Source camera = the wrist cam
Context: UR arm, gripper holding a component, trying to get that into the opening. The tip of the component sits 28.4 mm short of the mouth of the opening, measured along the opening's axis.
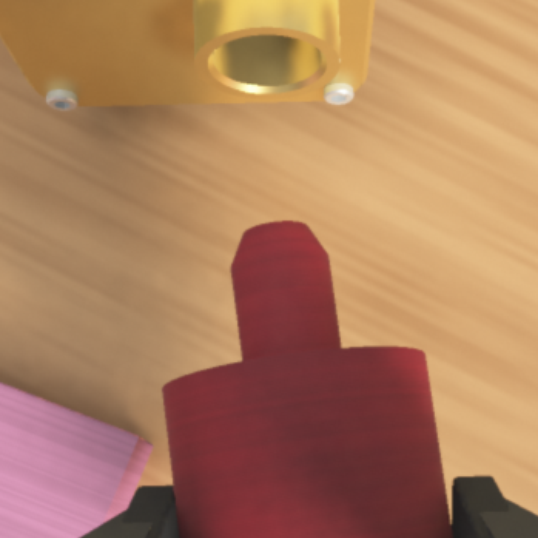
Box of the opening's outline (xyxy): [213, 37, 321, 91]
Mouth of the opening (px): (267, 65)
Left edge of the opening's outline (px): (213, 66)
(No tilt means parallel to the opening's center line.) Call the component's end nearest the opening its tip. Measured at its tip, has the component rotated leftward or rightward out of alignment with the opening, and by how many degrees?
Leftward, 6°
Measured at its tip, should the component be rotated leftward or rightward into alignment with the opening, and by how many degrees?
Rightward, 6°
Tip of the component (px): (275, 231)
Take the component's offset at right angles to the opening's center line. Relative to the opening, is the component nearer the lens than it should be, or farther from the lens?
Nearer
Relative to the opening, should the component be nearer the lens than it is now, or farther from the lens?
Farther
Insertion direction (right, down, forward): [-0.03, -0.99, 0.16]
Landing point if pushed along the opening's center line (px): (271, 60)
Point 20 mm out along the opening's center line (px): (270, 183)
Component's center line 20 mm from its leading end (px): (292, 357)
